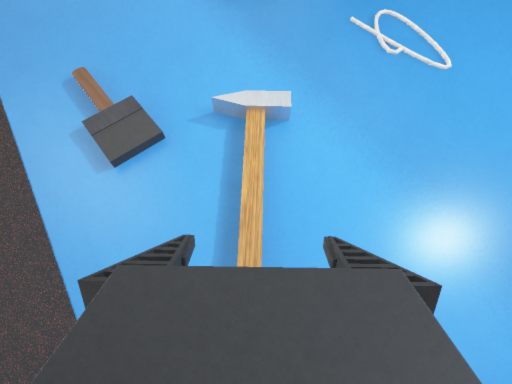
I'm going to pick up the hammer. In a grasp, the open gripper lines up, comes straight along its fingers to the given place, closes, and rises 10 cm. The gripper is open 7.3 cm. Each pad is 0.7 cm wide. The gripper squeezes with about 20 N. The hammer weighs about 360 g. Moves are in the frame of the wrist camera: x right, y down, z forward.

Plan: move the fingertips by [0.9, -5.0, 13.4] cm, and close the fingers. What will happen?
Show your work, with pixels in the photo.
Open fingertips: [230, 170] and [301, 171]
Their height above the table: 1.5 cm
Way in: clear.
The fingers overlap it by 0.8 cm from their tips.
Width at the pads: 2.1 cm
Once gripped, the pads press on it about 10° from head-on.
Weight: about 360 g
Center of mass: [258, 116]
That's more twist than the pads can resist.
Answer: It swings in the fingers, since they grip too far from its center of mass.

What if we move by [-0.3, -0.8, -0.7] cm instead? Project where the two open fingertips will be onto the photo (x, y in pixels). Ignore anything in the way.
[186, 227] and [320, 229]

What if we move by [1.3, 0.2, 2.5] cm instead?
[222, 236] and [334, 238]

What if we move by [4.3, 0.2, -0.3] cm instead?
[270, 244] and [401, 246]

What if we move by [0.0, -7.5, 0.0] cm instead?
[195, 109] and [323, 110]

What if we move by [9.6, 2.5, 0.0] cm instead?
[363, 283] and [492, 285]

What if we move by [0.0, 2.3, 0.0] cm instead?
[195, 280] and [323, 282]

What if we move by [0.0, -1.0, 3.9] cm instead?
[206, 217] and [310, 218]

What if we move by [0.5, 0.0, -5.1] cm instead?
[182, 261] and [366, 263]
